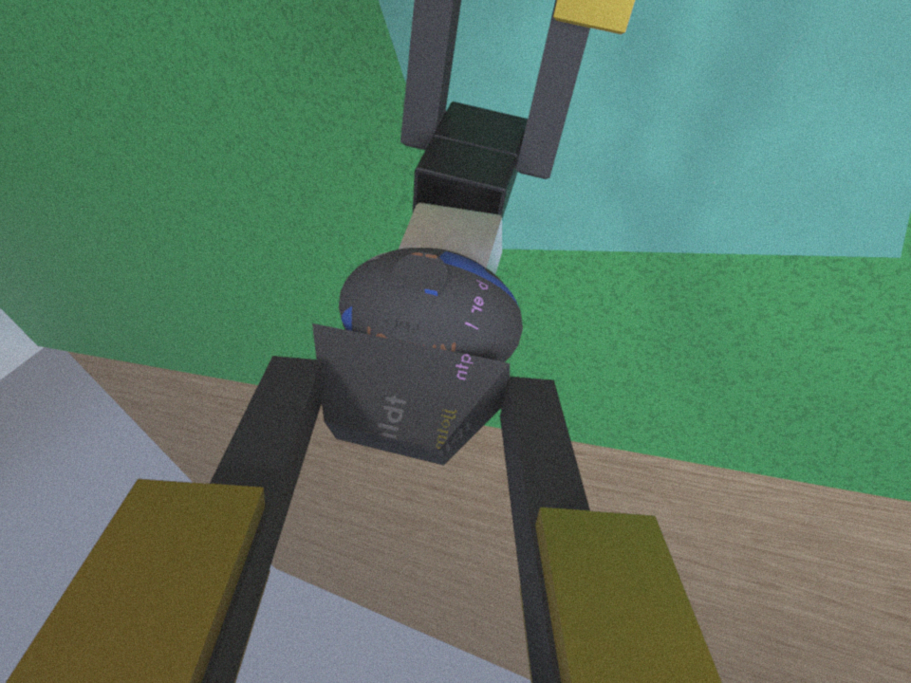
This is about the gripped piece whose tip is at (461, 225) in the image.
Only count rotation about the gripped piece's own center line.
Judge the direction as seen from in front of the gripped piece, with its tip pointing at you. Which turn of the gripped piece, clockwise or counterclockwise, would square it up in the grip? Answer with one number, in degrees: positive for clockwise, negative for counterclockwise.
-10

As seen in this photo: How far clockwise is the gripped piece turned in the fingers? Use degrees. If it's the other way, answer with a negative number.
-10

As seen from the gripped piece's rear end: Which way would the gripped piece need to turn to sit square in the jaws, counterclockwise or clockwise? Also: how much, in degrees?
10 degrees clockwise

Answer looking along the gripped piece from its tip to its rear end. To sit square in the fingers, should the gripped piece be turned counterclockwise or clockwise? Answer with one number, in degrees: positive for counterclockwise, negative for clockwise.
10
